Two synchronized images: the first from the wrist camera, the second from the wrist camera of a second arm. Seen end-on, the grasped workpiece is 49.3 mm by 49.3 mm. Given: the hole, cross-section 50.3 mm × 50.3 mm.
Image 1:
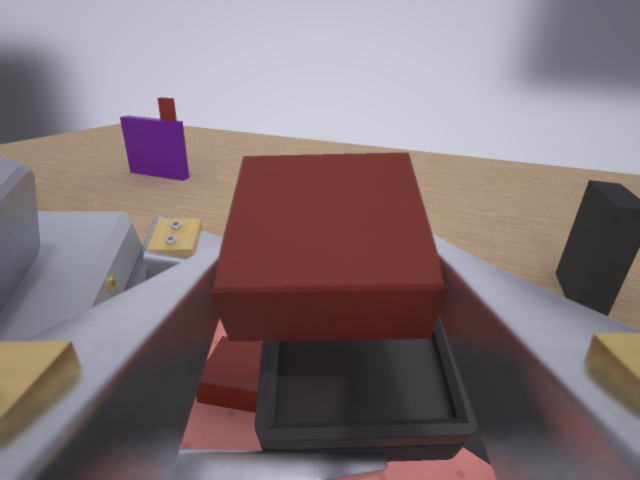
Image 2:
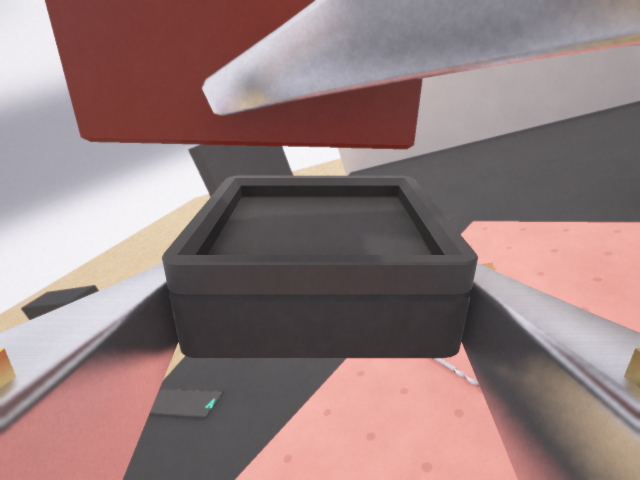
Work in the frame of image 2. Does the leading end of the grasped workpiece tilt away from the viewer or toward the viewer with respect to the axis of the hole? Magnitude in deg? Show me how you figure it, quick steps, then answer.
If it were straight, the grasped workpiece would be seen about 83° from end-on
It's seen about 81° from end-on
Its tail end leans 83 - 81 = 2° toward the viewer, so its leading end points away from the viewer
Final answer: away, 2 degrees

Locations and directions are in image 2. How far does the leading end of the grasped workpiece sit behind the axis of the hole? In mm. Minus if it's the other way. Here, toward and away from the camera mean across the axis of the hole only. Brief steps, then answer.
Image 2: leading end at [270, 120], hole at [320, 206]
Image 1: leading end at [327, 265], hole at [358, 335]
Let g be the gap along the axis, d the offset away from image 2's camera, and s the offset to the right in image 2
s ≈ -10.7 mm
In image 2 it looks 17.8 mm out along the axis: 0.94 g + 0.34 d + 0.02 s = 17.8
In image 1 it looks -11.6 mm across the axis (right is positive): 0.96 d + 0.28 s = -11.6
Solving: g = 22.4 mm, d = -9.0 mm
Final answer: -9.0

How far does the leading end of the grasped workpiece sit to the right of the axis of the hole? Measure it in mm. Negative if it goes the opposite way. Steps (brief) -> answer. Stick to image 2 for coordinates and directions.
Leading end at [270, 120], hole at [320, 206]
Gap along the axis ≈ 22.4 mm
Pushed straight in, it lands at [276, 220]
Its miss has a component of 44.1 px to the left
Scale that way ≈ 4.11 px/mm
Offset = 44.1 / 4.11 = 10.7 mm
Final answer: -10.7

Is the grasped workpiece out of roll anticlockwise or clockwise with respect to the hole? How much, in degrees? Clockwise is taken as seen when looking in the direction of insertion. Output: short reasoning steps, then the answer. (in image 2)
Across its leading end, its midline runs from [156, 117] to [386, 122]
Matched to the hole, that would run from [155, 118] to [385, 122]
So it's rolled about 2° clockwise
Final answer: clockwise, 2 degrees

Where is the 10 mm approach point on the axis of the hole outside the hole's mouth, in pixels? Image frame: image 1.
[360, 317]

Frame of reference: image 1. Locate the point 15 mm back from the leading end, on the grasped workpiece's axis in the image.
[327, 228]

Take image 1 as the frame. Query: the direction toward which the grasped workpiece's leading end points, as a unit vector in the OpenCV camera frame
[0.03, 0.69, 0.73]

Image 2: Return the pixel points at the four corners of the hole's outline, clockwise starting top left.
[240, 179], [399, 179], [449, 250], [190, 250]

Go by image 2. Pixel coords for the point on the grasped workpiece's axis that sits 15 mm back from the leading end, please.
[267, 38]

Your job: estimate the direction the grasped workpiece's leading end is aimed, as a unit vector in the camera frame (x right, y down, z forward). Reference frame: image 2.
[-0.02, 0.89, 0.45]

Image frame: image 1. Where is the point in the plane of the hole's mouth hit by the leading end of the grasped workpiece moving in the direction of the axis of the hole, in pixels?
[326, 308]
